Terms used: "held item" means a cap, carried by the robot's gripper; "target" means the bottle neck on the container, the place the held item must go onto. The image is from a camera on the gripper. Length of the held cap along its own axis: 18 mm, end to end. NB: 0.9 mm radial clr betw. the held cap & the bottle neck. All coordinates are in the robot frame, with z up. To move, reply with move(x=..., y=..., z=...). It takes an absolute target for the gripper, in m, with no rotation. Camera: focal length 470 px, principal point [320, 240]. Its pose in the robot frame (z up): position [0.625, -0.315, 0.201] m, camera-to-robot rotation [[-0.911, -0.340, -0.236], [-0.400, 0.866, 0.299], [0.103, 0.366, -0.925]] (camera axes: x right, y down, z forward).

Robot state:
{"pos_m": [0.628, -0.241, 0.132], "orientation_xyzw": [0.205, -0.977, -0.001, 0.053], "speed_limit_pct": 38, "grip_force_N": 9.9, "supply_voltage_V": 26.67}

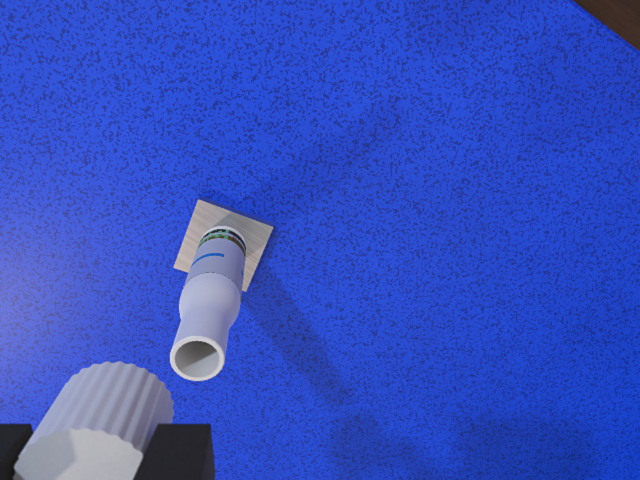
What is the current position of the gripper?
[0.628, -0.241, 0.132]

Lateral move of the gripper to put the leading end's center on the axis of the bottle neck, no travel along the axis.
move(x=0.614, y=-0.233, z=0.132)

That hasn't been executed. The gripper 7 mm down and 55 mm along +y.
move(x=0.628, y=-0.186, z=0.125)

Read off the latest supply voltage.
26.67 V
